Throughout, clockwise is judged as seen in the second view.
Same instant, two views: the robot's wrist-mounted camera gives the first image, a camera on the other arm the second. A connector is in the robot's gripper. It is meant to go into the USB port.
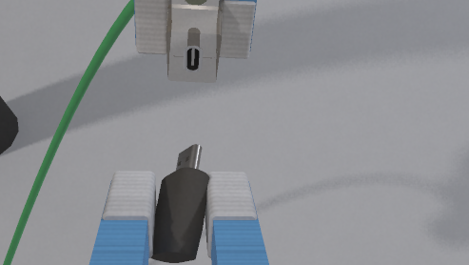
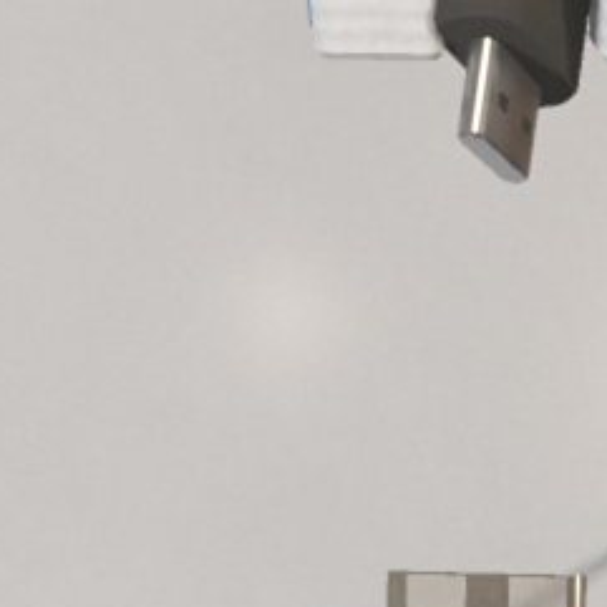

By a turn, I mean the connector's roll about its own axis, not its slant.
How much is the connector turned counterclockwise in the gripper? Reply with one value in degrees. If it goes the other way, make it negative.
+29
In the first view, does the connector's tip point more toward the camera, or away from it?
Away
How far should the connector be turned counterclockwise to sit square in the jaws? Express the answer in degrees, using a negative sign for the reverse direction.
-29
